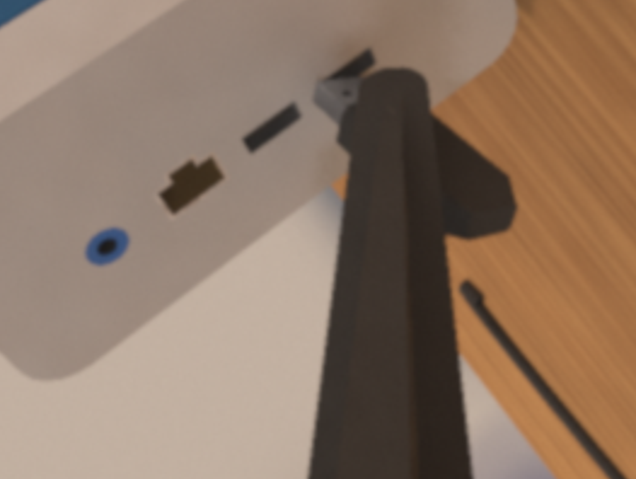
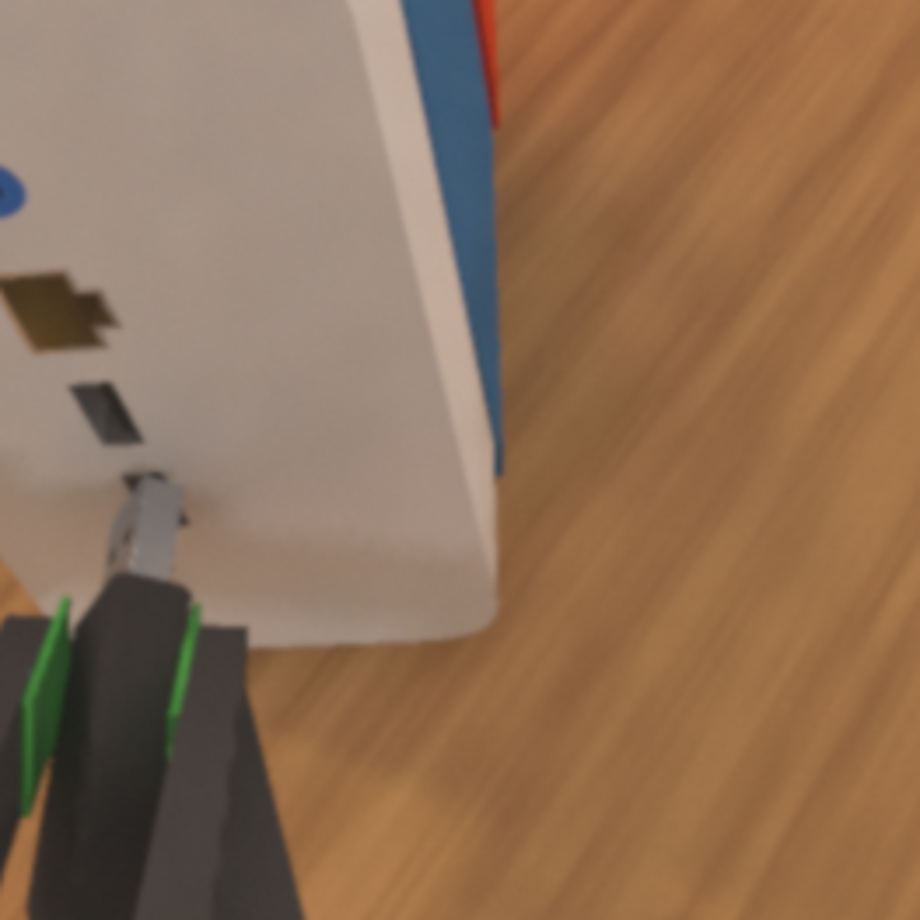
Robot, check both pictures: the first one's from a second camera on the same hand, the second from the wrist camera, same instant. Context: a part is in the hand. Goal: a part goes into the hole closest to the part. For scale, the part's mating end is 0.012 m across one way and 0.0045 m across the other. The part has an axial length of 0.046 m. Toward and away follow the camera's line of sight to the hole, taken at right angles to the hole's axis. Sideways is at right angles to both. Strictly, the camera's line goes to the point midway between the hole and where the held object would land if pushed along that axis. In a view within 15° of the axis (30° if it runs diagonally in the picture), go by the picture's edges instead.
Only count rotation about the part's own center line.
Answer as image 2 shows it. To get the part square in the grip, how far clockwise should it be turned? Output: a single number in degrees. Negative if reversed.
-22

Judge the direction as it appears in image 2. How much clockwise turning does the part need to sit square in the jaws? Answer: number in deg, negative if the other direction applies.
-22

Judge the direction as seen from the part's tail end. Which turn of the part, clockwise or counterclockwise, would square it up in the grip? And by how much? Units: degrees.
22° counterclockwise

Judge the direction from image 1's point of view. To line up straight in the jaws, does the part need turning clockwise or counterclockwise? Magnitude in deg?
22° counterclockwise

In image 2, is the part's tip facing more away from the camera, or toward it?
Away
